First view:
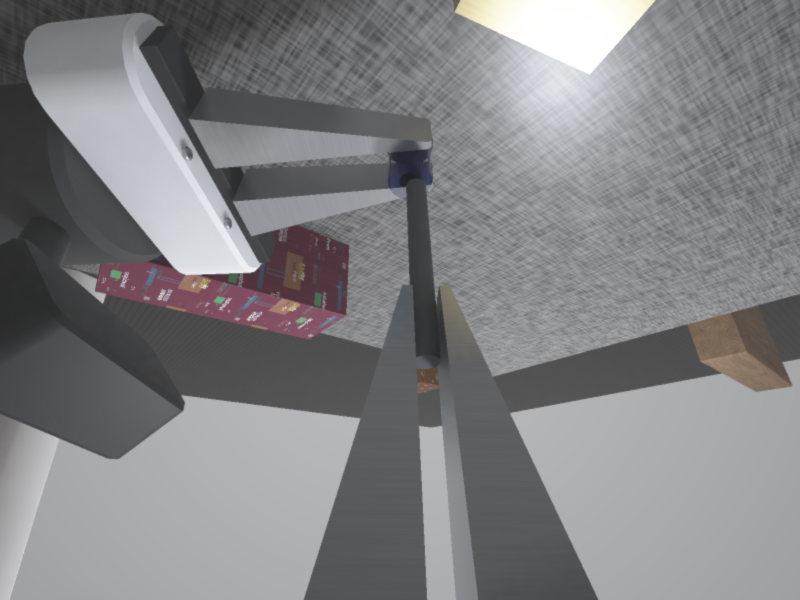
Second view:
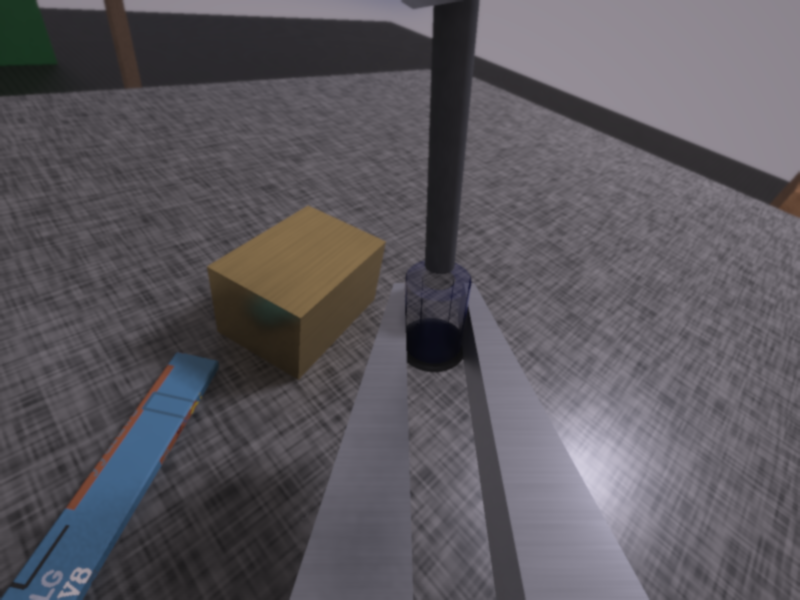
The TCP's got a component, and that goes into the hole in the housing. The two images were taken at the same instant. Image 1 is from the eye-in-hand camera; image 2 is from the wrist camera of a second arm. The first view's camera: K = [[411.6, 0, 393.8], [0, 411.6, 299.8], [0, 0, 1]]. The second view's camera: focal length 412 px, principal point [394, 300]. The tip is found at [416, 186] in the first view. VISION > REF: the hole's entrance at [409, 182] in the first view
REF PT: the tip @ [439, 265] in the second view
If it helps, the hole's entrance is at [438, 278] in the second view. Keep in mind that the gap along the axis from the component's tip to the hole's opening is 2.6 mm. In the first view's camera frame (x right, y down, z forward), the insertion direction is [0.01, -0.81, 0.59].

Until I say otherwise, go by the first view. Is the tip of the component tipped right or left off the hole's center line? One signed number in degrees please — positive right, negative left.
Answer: -1

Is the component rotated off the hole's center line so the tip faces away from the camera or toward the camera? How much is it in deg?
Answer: 1 deg away

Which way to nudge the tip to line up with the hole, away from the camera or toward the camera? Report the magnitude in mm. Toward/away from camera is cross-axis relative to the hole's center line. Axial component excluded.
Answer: 0.2 mm toward

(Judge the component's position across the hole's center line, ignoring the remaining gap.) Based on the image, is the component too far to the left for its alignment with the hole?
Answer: No

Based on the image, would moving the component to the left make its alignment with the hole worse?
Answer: No
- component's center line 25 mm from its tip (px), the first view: [418, 234]
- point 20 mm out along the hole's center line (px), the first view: [410, 219]
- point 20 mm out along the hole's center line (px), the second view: [445, 206]
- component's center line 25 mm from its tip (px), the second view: [445, 166]
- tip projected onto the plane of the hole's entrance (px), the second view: [438, 273]
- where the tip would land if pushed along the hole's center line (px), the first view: [415, 182]

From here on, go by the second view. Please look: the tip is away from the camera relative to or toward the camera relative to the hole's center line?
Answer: away
